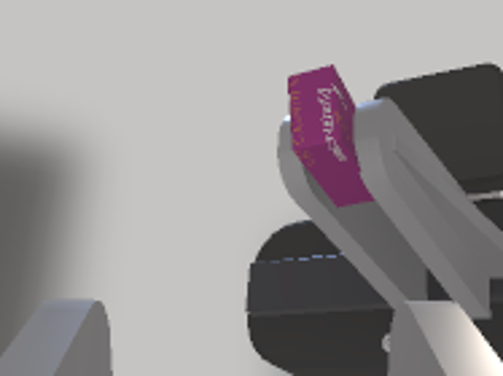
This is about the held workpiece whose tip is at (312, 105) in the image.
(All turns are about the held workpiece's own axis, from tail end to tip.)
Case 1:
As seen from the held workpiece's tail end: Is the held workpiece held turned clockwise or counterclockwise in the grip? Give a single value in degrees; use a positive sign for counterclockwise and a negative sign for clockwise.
-7
